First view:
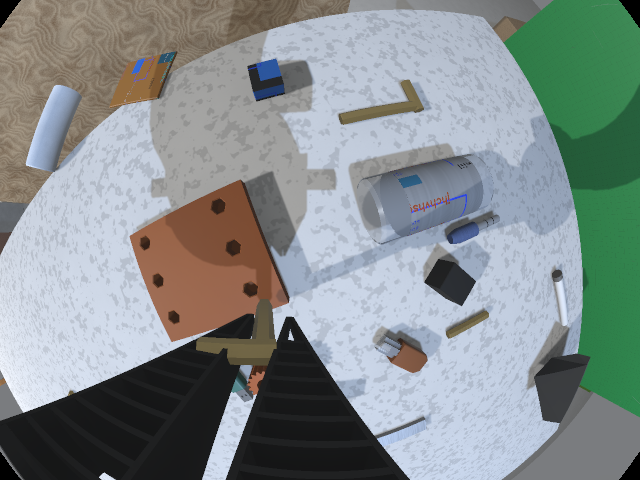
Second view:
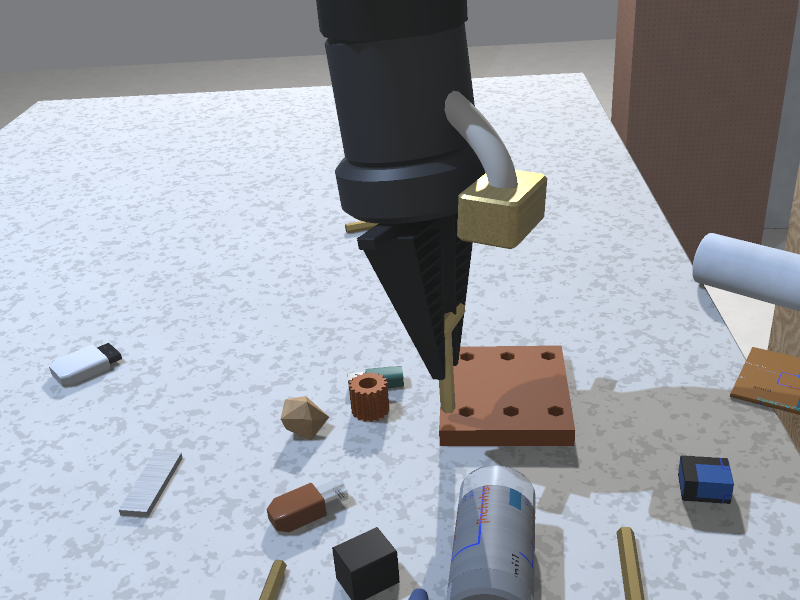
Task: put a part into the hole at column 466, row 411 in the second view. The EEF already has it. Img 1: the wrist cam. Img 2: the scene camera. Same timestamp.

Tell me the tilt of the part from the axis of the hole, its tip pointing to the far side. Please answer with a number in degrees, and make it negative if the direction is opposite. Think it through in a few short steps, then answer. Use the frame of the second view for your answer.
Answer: If it were straight, the part would be seen about 53° from end-on
It's seen about 45° from end-on
Its tail end leans 53 - 45 = 8° to the near side, so its tip points to the far side
Final answer: 8

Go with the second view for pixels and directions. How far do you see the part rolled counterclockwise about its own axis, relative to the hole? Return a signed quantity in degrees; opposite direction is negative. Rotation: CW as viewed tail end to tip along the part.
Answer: -23

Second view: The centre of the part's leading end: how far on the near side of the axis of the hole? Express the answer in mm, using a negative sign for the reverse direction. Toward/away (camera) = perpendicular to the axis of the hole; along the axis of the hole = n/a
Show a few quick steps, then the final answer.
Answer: The second view: tip at (448, 409), hole at (466, 411)
The first view: tip at (264, 305), hole at (250, 289)
Let g be the gap along the axis, d the offset away from the second view's camera, and s the offset to the right in the second view
s ≈ -11.1 mm
In the second view it looks 1.6 mm out along the axis: 0.8 g + 0.6 d + 0.01 s = 1.6
In the first view it looks 1.8 mm out along the axis: 0.32 g + 0.87 d - 0.39 s = 1.8
Solving: g = 6.0 mm, d = -5.1 mm
Final answer: 5.1

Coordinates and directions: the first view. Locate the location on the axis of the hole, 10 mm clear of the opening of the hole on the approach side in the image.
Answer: (246, 293)

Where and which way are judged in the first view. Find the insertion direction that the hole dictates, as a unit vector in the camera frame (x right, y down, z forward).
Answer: [-0.07, -0.04, 1.00]

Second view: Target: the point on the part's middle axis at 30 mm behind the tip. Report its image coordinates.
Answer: (445, 372)

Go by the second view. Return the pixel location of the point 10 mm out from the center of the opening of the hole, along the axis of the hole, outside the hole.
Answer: (466, 398)

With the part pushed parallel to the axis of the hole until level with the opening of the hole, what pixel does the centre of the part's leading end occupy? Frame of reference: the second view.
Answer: (448, 417)

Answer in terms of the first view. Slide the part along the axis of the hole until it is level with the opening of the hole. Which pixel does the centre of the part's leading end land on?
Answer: (266, 302)

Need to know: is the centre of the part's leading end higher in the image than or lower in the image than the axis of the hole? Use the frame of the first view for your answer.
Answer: Lower

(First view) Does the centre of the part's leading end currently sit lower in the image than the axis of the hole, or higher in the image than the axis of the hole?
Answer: Lower
